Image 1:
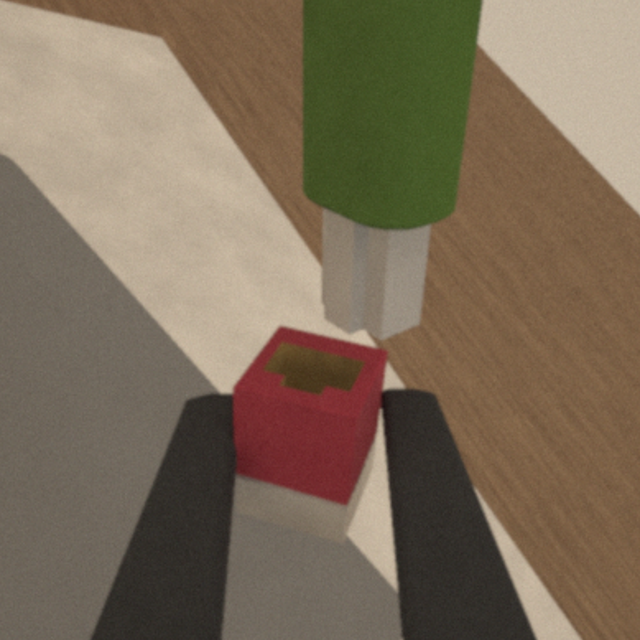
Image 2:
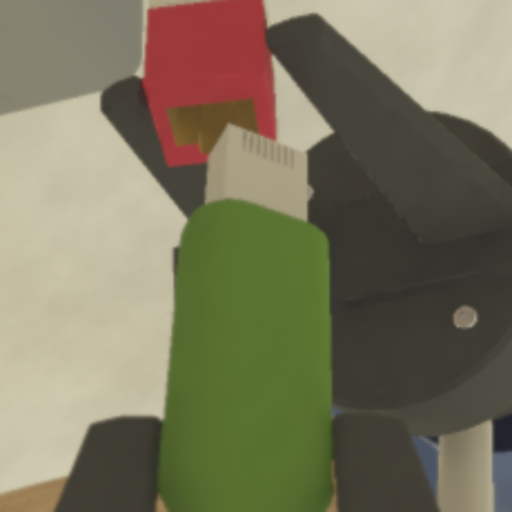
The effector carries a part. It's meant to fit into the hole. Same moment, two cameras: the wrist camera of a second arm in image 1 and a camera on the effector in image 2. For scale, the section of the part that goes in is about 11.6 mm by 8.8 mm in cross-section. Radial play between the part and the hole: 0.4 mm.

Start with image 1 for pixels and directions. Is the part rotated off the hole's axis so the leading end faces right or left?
Right
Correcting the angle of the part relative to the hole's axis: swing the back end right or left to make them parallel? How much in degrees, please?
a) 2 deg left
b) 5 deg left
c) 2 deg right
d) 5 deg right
c
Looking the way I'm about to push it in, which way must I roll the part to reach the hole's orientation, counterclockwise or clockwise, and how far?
Counterclockwise, 33°.
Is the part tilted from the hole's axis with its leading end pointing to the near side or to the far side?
Near side
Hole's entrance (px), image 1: (314, 365)
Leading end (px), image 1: (369, 315)
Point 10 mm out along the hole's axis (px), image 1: (318, 302)
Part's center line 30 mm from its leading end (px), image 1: (385, 63)
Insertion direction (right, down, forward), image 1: [-0.06, 0.82, 0.57]
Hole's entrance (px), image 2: (213, 122)
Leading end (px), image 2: (257, 153)
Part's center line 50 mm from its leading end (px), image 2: (245, 498)
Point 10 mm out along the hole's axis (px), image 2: (213, 175)
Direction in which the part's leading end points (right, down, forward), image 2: [0.03, -0.85, 0.53]
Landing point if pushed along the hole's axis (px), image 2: (256, 108)
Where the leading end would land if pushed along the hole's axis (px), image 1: (363, 369)
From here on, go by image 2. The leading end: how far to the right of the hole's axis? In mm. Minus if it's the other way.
6.1
